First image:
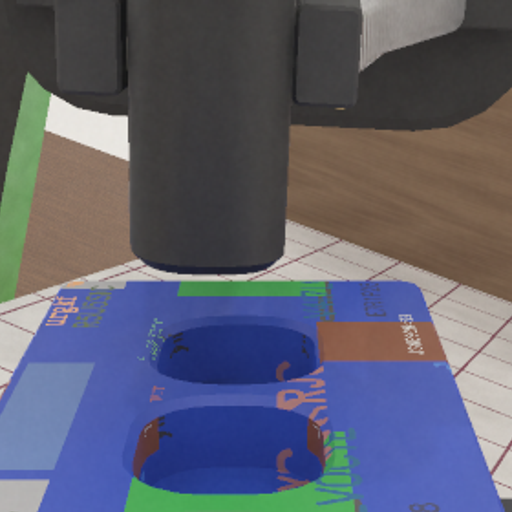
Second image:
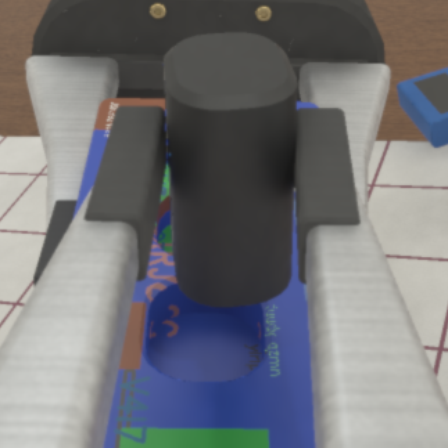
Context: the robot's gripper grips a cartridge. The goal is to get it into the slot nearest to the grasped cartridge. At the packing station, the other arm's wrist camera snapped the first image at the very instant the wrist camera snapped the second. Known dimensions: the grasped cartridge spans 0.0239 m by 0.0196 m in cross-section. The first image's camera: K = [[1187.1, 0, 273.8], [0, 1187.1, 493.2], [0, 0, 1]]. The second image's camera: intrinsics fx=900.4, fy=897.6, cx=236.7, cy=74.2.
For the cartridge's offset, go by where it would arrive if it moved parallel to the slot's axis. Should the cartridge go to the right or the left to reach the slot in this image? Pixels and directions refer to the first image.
The right

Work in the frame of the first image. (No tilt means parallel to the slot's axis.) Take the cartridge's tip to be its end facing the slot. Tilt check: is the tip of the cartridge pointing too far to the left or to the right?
left

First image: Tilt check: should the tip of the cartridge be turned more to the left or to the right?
right

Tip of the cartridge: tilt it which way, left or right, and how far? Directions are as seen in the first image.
2° to the right
